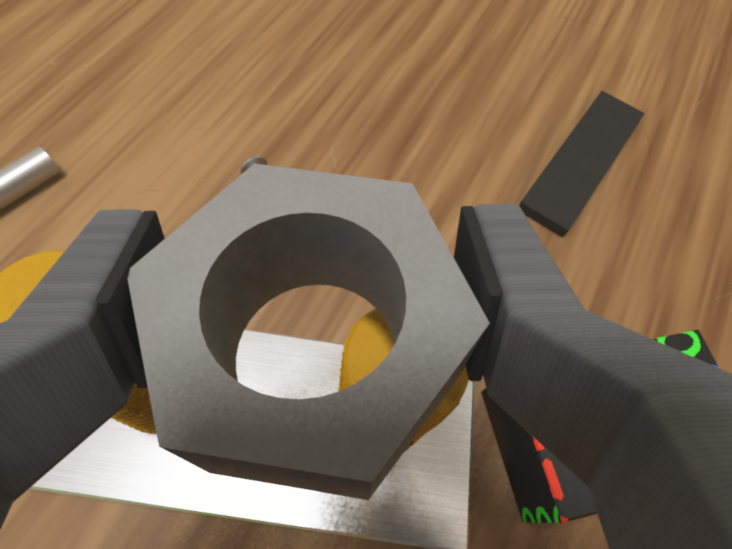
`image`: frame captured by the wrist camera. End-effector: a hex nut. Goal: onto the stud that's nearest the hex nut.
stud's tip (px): x=407, y=359
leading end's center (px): x=316, y=355
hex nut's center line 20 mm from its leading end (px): x=303, y=298
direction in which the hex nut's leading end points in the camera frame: [-0.01, 0.48, 0.88]
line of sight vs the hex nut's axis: 20°

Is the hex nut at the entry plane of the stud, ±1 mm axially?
no
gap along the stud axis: 11.1 mm
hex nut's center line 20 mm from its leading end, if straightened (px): x=313, y=306
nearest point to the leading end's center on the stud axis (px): x=417, y=339
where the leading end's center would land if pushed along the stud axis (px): x=317, y=373

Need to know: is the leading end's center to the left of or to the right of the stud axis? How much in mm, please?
left, 15.0 mm

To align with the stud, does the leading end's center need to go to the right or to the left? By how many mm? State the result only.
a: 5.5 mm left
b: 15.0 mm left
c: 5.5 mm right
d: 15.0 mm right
d

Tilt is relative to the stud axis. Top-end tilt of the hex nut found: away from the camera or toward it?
The top end is tilted 2° away from the camera.

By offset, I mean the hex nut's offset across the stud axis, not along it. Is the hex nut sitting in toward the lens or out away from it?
in

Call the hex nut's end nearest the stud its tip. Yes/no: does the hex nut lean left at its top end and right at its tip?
yes

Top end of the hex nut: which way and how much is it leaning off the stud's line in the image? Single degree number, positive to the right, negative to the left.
-4°
